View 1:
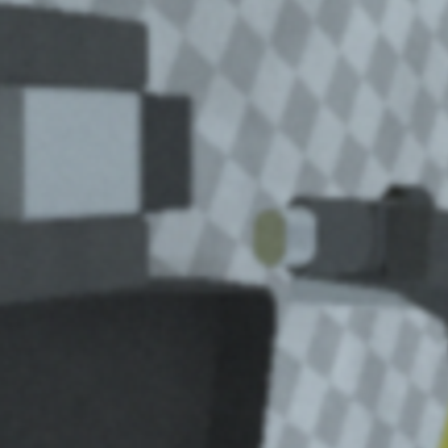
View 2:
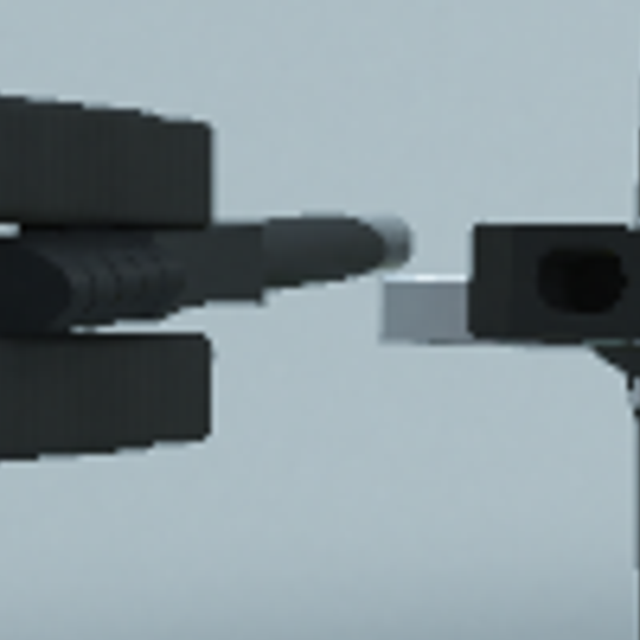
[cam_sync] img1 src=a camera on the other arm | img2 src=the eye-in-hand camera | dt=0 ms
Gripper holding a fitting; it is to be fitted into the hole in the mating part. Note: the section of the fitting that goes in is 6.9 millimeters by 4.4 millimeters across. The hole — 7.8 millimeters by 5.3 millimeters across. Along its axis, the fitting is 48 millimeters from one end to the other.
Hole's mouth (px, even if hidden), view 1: [154, 153]
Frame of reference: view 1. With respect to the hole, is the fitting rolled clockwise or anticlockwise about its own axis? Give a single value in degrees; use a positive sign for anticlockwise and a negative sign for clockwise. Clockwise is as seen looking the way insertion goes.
1
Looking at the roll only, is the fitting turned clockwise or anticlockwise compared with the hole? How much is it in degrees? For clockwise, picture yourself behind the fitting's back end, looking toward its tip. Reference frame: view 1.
1° anticlockwise
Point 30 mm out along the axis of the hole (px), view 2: [427, 258]
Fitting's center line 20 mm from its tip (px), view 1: [342, 234]
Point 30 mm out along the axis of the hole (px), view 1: [312, 153]
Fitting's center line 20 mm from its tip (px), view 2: [234, 258]
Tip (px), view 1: [269, 237]
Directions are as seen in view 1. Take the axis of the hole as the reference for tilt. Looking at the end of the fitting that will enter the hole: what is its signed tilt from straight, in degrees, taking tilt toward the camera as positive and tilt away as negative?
7°
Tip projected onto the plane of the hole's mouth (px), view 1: [168, 246]
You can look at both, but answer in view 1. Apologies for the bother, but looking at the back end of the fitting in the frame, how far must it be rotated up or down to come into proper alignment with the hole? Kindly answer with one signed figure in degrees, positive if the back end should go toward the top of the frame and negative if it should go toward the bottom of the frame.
+2°
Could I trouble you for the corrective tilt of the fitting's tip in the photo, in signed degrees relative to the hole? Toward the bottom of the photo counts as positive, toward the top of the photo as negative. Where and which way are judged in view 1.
+2°
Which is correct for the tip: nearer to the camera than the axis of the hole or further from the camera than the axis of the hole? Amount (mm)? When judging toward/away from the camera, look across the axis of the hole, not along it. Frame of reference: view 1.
1.3 mm nearer
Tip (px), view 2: [374, 242]
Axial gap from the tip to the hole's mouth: 18.3 mm
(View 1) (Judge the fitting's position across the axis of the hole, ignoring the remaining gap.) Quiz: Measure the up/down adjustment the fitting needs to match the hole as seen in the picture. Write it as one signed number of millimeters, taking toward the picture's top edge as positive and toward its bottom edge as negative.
+9.6 mm
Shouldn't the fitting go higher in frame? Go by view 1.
Yes
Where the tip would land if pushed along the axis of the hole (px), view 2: [470, 257]
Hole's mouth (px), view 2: [579, 281]
